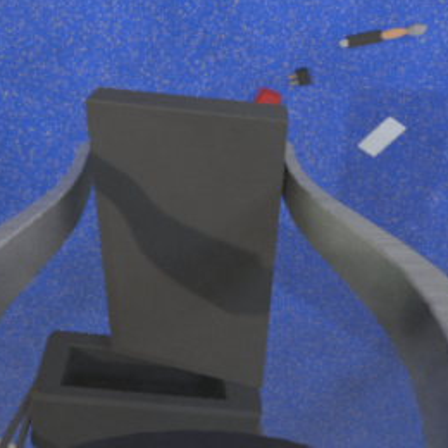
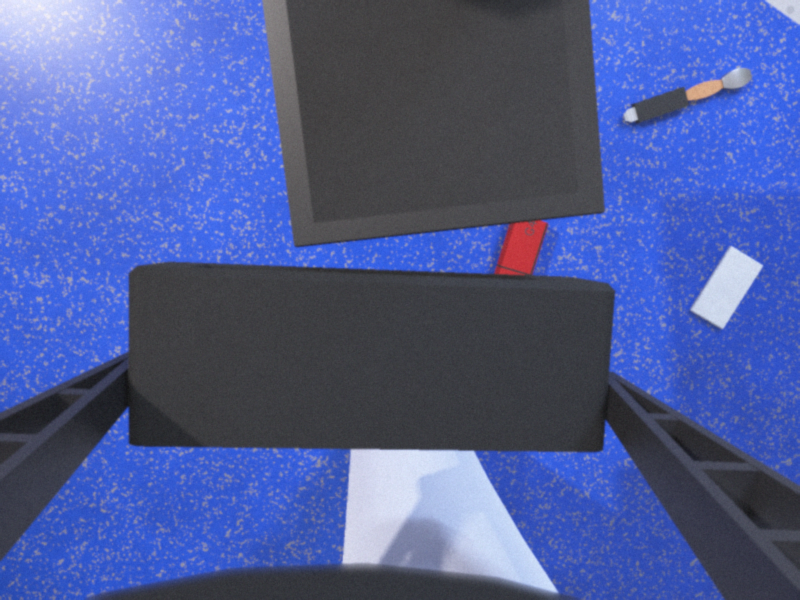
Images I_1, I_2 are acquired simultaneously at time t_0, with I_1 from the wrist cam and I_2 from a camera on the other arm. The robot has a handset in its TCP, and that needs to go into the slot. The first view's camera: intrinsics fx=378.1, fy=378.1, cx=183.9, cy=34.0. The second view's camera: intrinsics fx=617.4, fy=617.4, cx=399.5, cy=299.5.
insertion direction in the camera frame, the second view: [-0.04, 0.99, 0.10]
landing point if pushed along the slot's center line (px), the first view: (183, 370)
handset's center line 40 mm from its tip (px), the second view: (426, 50)
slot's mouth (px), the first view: (146, 371)
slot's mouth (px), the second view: (368, 271)
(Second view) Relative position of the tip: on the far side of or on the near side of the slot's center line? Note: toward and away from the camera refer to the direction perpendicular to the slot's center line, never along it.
far side
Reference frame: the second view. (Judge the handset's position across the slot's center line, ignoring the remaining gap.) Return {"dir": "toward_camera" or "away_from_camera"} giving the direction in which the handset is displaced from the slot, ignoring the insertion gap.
{"dir": "away_from_camera"}
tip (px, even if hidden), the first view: (186, 356)
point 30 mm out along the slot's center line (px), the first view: (154, 327)
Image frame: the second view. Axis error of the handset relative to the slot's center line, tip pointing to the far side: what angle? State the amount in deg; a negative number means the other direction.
1
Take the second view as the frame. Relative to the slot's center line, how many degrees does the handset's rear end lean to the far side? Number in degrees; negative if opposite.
-1
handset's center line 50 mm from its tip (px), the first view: (185, 278)
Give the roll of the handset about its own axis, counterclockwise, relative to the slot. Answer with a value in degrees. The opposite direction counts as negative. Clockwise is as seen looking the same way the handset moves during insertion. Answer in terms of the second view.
-12
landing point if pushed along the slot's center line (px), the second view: (443, 274)
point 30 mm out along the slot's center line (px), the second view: (373, 136)
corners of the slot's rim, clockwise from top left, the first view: (71, 345), (223, 359), (226, 399), (61, 384)
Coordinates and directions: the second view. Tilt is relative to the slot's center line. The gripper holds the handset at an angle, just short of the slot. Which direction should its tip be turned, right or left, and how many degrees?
Left, 9 degrees
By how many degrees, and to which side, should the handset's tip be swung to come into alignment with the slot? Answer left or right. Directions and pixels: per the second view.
9 degrees, left
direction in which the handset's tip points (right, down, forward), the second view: [0.11, 0.99, 0.11]
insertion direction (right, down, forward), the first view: [-0.14, 0.93, 0.33]
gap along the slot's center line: 9.9 mm
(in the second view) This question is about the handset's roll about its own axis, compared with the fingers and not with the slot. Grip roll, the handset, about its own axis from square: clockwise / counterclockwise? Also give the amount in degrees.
clockwise, 12°
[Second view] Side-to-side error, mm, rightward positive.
17.0 mm
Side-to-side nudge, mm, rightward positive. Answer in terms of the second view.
-17.0 mm
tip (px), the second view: (445, 230)
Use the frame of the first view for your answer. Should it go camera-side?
Yes.
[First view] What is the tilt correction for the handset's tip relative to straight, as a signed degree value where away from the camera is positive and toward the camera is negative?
-2°
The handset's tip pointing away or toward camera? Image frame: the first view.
away
